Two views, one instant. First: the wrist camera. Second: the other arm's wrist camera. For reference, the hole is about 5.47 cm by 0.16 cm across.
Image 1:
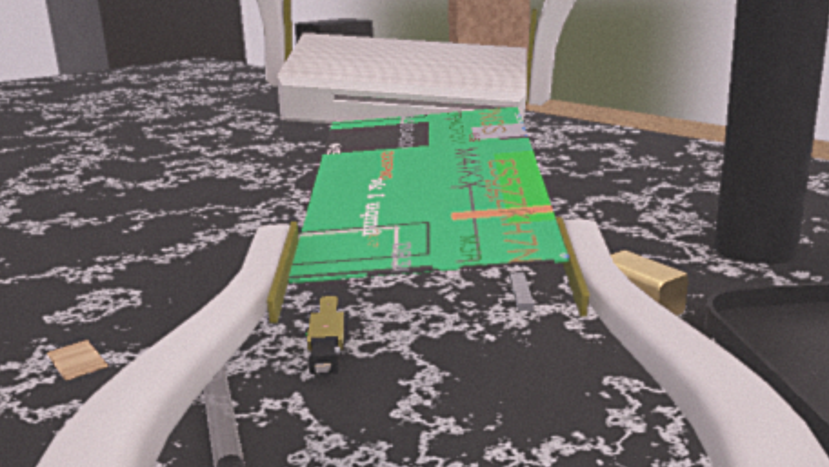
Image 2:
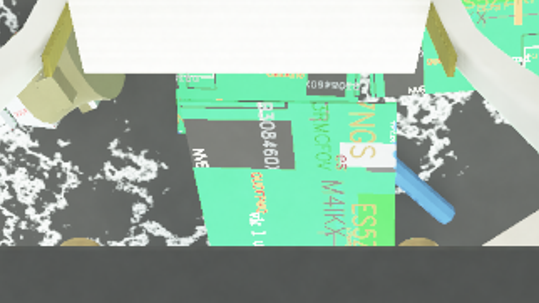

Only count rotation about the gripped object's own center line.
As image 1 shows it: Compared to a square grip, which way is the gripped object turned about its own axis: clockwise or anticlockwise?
anticlockwise
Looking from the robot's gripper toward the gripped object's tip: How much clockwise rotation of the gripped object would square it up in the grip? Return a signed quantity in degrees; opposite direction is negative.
4
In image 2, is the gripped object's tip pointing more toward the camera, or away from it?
toward
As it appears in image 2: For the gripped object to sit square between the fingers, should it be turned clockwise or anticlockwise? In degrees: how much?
4 degrees anticlockwise
